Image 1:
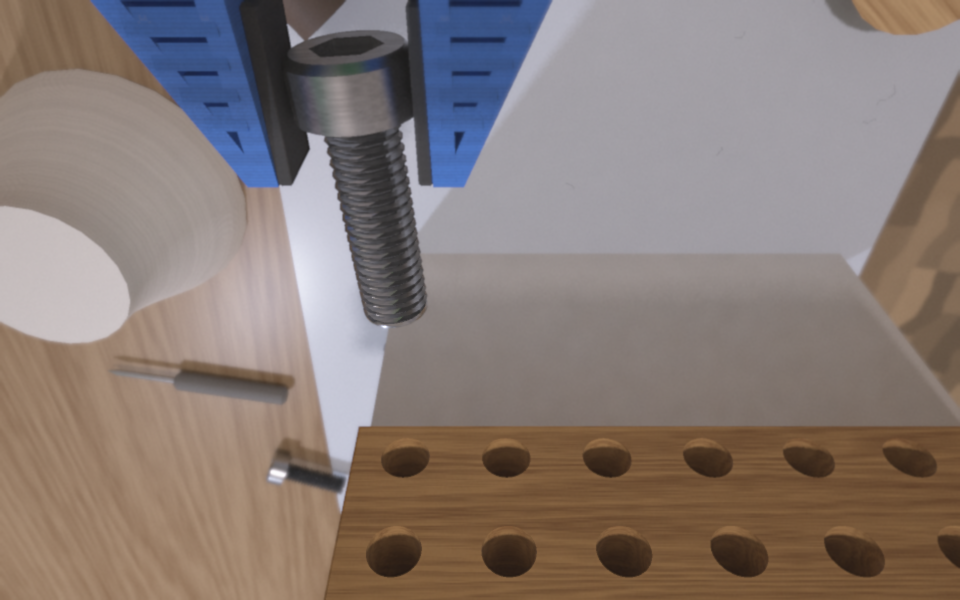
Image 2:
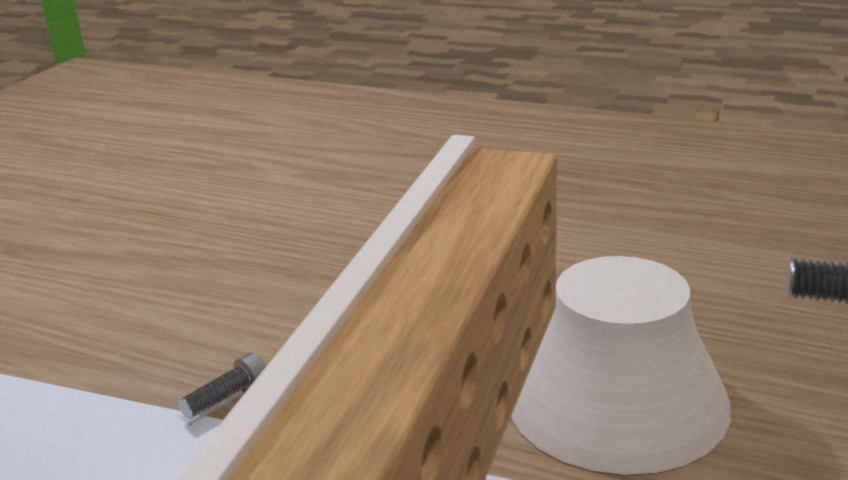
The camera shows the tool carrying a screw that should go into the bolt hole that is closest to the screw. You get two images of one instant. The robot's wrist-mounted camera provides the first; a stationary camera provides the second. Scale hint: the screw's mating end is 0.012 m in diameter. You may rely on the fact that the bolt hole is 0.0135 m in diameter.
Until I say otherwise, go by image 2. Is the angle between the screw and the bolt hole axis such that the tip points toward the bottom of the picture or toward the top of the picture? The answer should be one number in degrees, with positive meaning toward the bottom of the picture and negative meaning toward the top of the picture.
+1
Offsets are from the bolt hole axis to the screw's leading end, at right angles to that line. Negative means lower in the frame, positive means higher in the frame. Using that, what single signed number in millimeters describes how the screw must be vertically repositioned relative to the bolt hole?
+8.8 mm
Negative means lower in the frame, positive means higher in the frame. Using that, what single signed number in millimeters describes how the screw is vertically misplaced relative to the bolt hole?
-8.8 mm
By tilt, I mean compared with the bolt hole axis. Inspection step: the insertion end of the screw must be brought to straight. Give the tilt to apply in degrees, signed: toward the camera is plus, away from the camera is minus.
-4°
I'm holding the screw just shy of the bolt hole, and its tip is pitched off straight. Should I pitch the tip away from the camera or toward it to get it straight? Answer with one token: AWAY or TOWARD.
AWAY
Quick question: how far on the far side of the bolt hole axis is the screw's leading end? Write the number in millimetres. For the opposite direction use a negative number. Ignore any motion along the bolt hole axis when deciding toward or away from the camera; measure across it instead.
-2.1
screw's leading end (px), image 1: [396, 308]
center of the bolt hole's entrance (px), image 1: [393, 550]
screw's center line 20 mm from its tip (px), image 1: [378, 213]
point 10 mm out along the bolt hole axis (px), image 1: [390, 527]
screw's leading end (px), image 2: [788, 277]
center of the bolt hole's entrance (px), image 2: [546, 222]
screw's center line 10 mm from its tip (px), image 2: [826, 281]
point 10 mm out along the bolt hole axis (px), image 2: [579, 225]
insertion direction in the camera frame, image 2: [-0.95, -0.10, 0.31]
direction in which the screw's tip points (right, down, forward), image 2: [-0.97, -0.09, 0.25]
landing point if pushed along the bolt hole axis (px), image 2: [542, 251]
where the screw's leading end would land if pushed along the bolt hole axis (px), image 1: [421, 525]
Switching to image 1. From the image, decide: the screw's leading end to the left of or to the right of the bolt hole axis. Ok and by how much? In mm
7.4 mm right
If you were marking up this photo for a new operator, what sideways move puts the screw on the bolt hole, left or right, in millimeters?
Left, 7.4 mm
